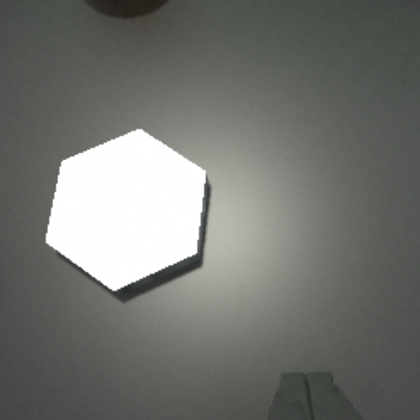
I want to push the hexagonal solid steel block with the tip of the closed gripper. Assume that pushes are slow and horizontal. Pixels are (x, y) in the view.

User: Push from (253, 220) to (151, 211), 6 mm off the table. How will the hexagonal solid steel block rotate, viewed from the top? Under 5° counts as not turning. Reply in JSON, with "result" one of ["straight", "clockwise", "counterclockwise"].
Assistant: {"result": "straight"}
